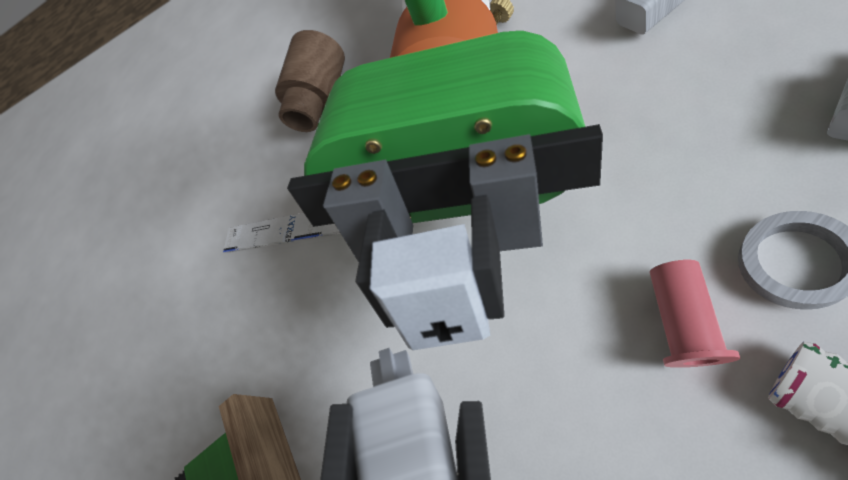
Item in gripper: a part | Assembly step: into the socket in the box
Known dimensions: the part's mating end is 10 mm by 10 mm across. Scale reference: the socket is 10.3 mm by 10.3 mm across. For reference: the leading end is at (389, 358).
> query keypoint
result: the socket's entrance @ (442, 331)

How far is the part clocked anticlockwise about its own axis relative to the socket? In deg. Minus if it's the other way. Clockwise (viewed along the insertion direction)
-1
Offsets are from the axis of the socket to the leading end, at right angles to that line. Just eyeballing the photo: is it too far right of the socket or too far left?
It's too far left.
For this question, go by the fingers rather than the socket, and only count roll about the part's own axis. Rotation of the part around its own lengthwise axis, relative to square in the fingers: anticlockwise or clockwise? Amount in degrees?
14° anticlockwise
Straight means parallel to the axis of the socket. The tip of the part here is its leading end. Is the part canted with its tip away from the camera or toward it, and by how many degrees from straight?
Tip away from the camera, 5°
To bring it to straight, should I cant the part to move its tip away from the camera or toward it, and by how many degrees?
Tip toward the camera, 5°
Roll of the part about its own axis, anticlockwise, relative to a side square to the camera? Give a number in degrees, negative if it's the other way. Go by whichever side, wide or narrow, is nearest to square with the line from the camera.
12
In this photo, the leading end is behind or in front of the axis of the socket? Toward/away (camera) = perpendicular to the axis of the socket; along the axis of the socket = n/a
Behind
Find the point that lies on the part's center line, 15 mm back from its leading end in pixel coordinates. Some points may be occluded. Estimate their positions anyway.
(399, 413)
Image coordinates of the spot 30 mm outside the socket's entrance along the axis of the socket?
(450, 456)
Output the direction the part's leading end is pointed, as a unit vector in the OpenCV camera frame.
[-0.21, -0.67, 0.71]
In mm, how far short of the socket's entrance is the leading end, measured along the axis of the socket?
5 mm
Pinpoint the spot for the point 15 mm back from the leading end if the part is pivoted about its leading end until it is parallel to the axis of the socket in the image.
(388, 417)
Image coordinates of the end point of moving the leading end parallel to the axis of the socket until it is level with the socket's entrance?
(389, 341)
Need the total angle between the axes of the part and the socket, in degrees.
11
